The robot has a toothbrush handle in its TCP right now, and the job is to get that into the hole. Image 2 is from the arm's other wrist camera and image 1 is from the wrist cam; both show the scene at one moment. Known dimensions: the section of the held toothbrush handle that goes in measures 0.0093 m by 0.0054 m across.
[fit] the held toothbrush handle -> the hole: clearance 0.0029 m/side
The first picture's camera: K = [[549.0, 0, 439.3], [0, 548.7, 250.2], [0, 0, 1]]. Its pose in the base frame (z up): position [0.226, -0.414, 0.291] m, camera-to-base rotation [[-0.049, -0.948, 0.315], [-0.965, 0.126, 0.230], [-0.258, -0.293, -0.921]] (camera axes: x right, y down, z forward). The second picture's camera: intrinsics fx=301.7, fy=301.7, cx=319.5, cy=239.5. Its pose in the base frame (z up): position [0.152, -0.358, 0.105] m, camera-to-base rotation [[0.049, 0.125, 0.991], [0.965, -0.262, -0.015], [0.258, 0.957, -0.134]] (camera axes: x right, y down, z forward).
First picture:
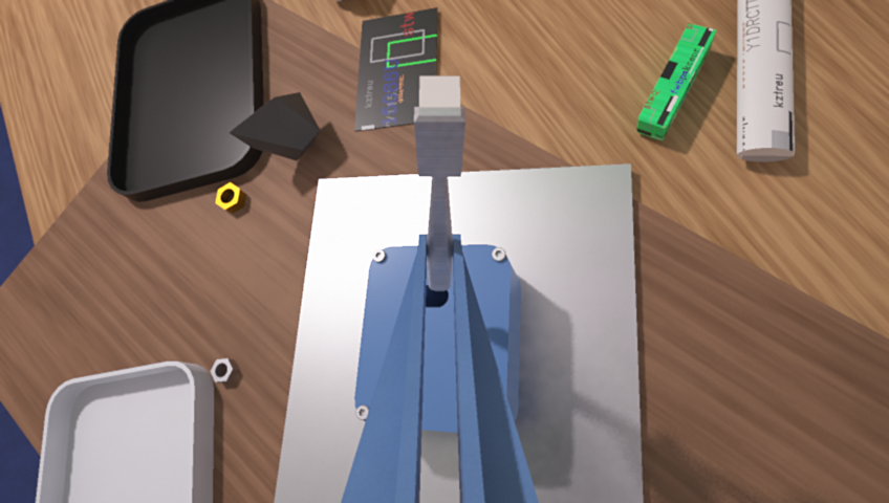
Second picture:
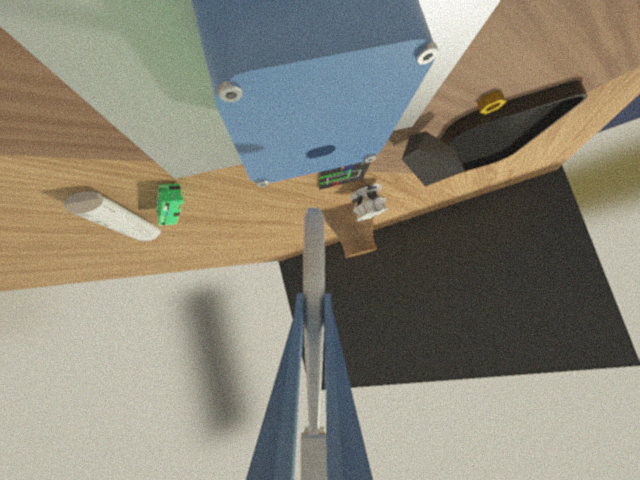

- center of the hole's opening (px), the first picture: [433, 296]
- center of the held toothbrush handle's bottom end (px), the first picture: [439, 287]
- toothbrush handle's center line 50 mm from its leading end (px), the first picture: [439, 242]
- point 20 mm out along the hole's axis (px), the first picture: [421, 286]
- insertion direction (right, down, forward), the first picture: [0.26, 0.29, 0.92]
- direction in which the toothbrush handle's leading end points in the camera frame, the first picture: [0.00, 0.37, 0.93]
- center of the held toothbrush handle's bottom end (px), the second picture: [314, 208]
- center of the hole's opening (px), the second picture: [320, 151]
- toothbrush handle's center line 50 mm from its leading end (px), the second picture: [313, 320]
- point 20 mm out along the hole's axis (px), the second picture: [331, 191]
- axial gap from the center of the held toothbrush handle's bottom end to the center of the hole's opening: 26.2 mm
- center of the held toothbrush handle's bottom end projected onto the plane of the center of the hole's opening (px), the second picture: [299, 154]
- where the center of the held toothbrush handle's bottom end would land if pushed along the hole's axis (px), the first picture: [454, 300]

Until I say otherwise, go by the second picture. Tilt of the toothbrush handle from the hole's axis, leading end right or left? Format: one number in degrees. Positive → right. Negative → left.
15

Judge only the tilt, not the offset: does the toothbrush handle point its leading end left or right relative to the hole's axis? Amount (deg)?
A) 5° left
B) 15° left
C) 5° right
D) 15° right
D

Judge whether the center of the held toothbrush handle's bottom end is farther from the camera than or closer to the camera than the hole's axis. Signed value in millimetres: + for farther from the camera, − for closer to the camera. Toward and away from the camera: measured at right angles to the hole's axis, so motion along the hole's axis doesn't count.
-3.4

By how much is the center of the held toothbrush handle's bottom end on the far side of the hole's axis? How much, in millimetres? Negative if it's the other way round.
-3.4

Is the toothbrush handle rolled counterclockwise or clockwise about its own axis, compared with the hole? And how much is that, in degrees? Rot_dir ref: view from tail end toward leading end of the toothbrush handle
counterclockwise, 4°

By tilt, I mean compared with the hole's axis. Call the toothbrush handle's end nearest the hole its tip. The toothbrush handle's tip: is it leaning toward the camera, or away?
toward

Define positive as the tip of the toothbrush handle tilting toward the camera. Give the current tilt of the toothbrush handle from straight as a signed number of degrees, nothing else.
3
